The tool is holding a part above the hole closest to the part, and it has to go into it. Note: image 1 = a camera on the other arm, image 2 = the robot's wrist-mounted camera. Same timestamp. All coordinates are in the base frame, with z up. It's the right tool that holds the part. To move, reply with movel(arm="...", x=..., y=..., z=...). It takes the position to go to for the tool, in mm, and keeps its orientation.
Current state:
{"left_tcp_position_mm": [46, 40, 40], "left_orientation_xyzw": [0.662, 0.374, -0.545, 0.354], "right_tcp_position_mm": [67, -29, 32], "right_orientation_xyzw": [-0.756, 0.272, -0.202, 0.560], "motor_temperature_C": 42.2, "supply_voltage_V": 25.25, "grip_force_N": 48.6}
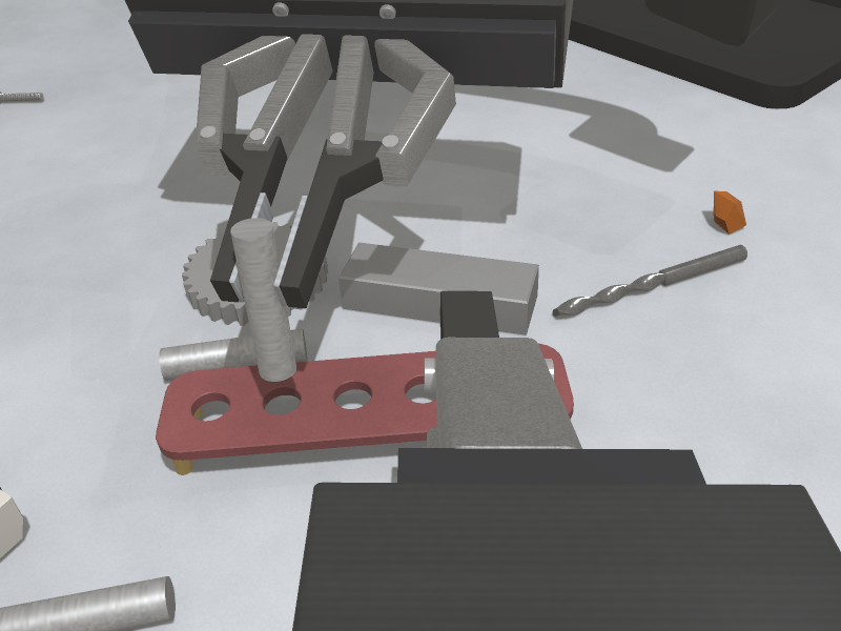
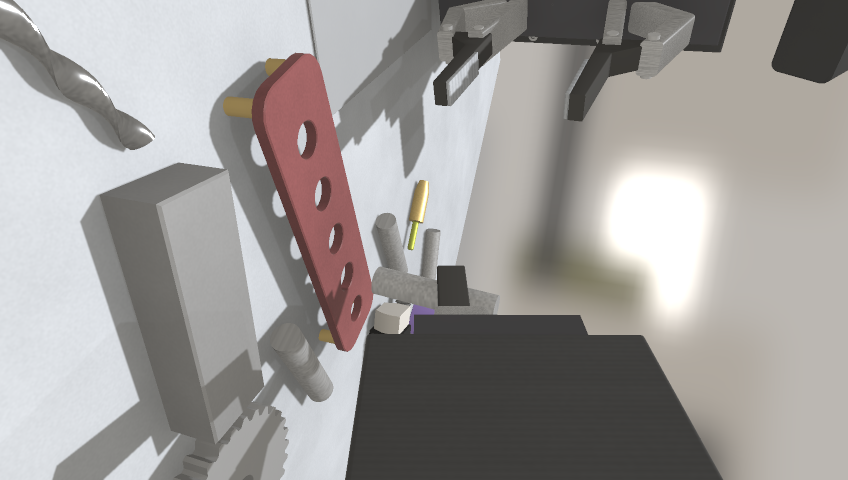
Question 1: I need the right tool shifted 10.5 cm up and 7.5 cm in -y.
movel(arm="right", x=67, y=-104, z=137)
